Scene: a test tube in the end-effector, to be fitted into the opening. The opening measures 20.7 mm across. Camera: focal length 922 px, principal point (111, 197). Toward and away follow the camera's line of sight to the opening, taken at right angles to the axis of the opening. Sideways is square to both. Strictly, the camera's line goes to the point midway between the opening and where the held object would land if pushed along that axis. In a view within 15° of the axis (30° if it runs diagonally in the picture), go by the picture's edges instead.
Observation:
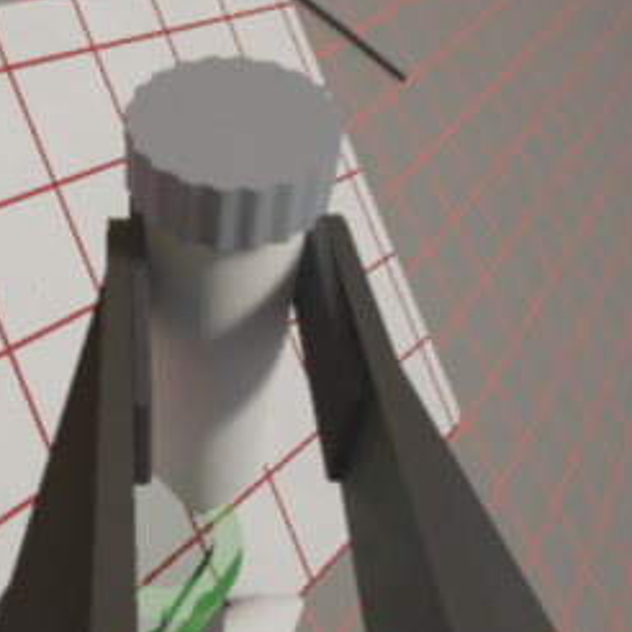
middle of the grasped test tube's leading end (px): (200, 502)
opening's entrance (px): (158, 528)
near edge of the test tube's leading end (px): (194, 513)
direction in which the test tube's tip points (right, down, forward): [0.02, 0.73, 0.68]
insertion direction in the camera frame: [-0.21, 0.70, 0.68]
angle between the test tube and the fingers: 90°
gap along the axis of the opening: 3.2 mm
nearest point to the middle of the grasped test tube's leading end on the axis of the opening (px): (162, 520)
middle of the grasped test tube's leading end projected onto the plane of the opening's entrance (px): (195, 510)

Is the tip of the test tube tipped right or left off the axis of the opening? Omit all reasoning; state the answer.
right

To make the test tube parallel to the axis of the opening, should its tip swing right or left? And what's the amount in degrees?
left, 13°

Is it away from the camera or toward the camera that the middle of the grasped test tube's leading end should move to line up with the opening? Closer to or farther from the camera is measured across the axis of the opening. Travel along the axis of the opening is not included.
toward
